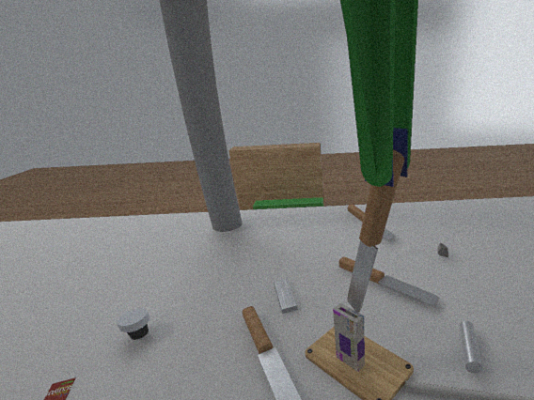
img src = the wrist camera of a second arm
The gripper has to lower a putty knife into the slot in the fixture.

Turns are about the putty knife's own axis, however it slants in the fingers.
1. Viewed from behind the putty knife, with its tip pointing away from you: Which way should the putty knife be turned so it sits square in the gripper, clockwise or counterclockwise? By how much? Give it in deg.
Counterclockwise, 16 degrees
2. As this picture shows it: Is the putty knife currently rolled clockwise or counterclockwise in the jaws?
Clockwise
